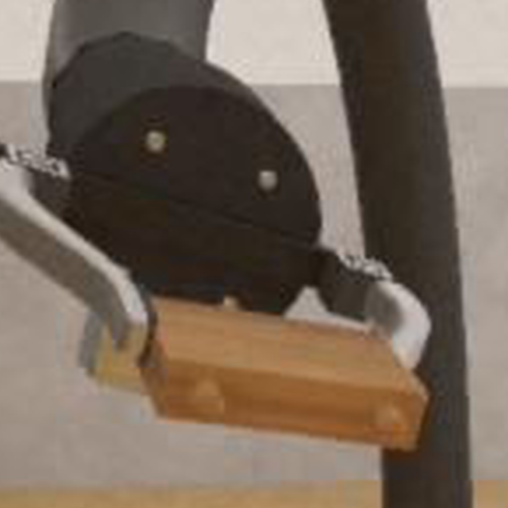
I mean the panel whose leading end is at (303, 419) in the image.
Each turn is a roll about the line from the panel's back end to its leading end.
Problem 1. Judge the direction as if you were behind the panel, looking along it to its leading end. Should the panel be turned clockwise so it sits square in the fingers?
no
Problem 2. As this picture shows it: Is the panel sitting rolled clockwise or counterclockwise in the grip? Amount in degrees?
7° counterclockwise
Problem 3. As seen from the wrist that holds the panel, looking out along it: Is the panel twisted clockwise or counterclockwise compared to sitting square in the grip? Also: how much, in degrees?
7° clockwise
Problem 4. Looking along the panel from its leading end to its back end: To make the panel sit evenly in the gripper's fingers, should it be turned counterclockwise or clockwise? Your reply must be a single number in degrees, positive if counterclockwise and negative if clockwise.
-7
